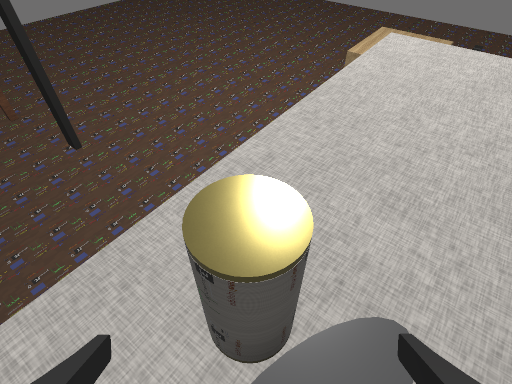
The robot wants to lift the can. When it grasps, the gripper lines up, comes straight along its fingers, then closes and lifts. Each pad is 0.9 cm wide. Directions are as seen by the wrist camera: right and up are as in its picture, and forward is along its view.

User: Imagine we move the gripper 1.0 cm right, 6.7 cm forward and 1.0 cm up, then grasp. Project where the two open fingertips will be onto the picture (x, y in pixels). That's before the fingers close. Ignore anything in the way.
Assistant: (185, 268) and (360, 267)

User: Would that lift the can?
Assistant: Yes.
